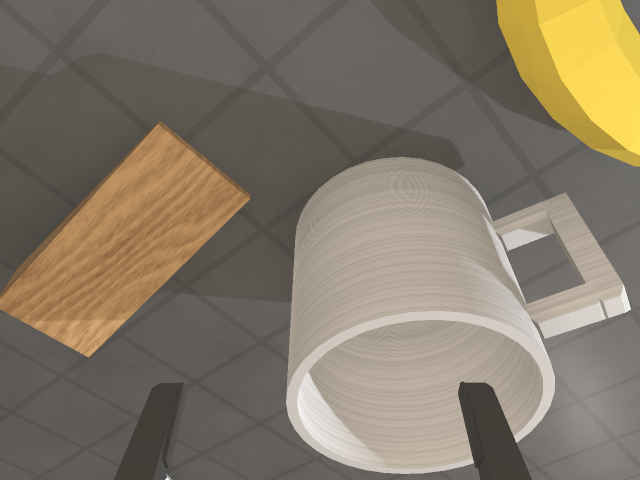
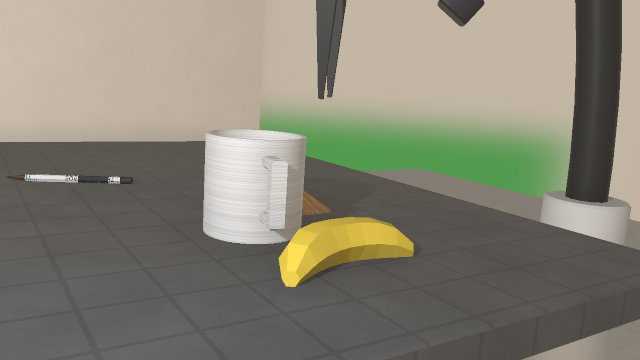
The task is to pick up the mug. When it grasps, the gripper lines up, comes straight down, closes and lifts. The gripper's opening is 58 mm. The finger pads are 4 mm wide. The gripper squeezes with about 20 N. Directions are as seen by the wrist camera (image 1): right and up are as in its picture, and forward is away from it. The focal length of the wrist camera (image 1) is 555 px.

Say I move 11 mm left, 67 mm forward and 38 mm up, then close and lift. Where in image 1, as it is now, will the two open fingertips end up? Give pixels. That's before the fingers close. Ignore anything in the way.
(201, 221) and (375, 220)

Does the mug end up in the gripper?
No
